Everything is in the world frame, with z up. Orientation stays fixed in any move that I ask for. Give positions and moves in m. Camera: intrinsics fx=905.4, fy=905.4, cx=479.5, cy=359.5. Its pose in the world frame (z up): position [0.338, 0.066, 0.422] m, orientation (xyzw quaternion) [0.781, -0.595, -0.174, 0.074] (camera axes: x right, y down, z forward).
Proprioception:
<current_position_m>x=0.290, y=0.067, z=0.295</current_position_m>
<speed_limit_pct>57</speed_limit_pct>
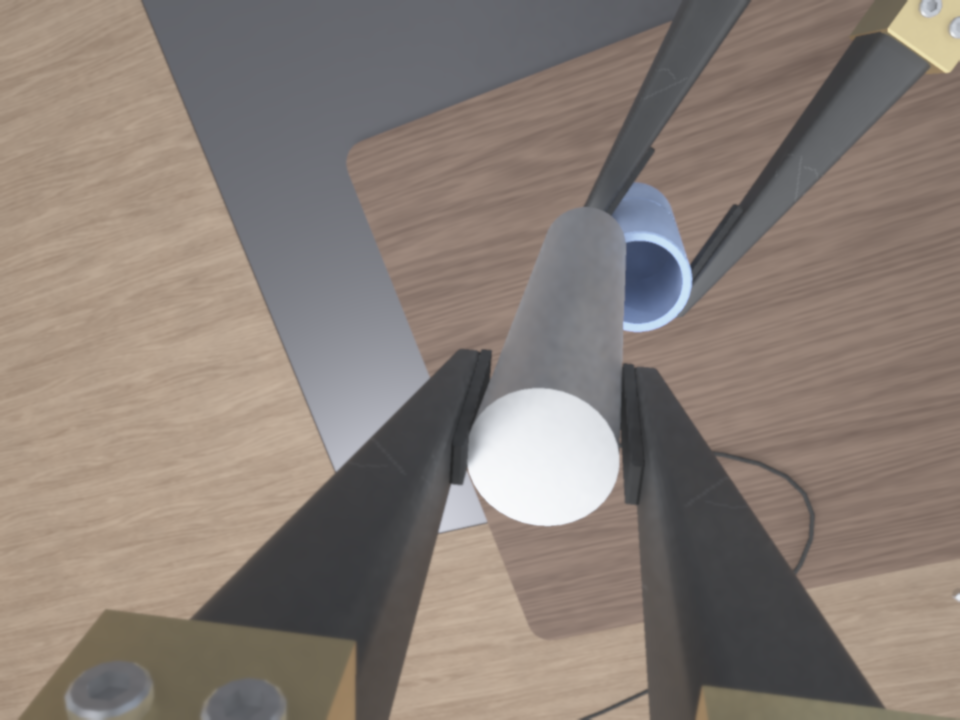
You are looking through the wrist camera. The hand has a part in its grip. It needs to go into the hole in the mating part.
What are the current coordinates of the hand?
x=0.290, y=0.067, z=0.295

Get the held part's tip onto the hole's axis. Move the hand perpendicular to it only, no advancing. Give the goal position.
x=0.285, y=0.053, z=0.294
